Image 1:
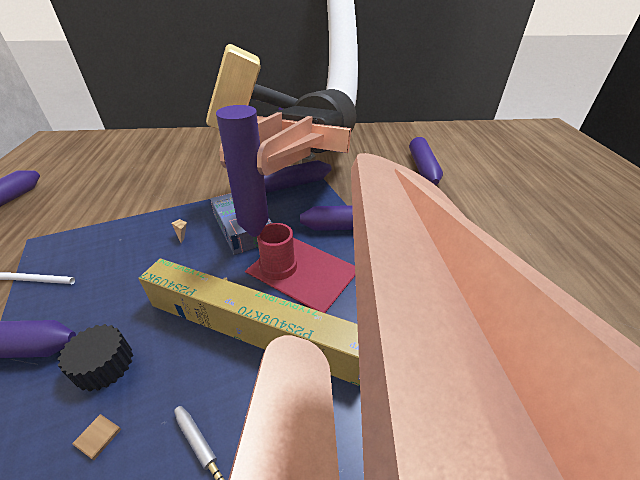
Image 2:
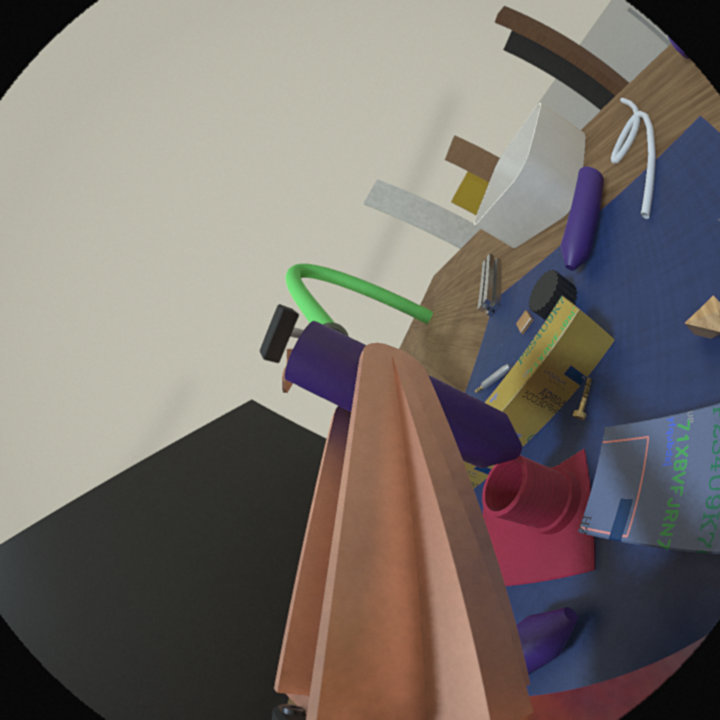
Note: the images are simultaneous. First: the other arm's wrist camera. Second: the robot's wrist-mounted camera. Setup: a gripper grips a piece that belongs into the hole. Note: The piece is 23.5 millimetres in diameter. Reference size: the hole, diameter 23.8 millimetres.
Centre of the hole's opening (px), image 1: (274, 233)
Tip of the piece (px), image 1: (255, 233)
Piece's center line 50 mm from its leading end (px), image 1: (246, 176)
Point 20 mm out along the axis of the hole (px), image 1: (272, 212)
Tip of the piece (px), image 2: (515, 450)
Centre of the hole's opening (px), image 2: (502, 484)
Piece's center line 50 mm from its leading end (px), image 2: (411, 403)
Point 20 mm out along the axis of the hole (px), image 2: (465, 470)
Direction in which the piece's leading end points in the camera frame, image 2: [0.90, 0.43, -0.01]
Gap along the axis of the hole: 2.3 mm
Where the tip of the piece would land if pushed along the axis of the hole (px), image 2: (519, 452)
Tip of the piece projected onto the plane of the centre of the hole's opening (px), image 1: (255, 235)
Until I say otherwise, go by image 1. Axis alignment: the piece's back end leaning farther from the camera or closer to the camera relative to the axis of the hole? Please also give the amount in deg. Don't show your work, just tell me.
0 degrees
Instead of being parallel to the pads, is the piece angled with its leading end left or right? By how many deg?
0 degrees
